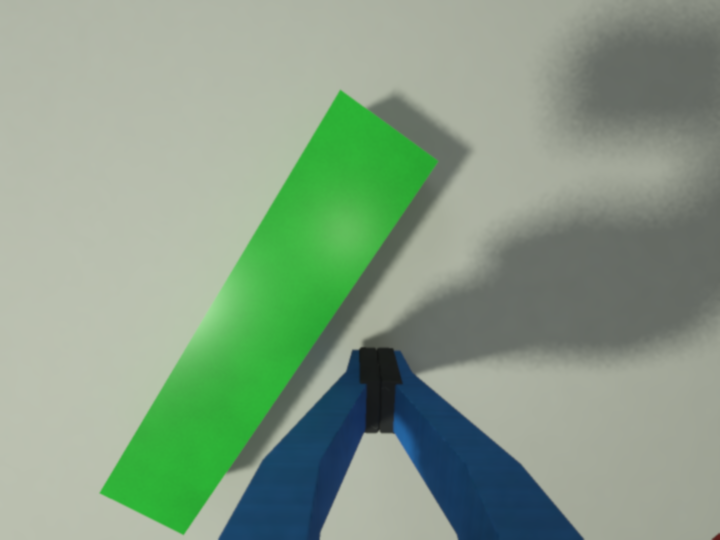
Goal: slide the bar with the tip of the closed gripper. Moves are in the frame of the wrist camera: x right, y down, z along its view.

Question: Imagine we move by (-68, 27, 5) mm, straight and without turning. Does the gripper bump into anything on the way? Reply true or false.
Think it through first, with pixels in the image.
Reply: Path of the gripper's tip: (375, 369) to (236, 421)
Height above the table: 6 mm to 6 mm
After 27 mm, a finger hits the bar at (276, 398).
Answer: true

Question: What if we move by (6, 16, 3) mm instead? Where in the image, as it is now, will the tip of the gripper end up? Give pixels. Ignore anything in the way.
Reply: (388, 400)
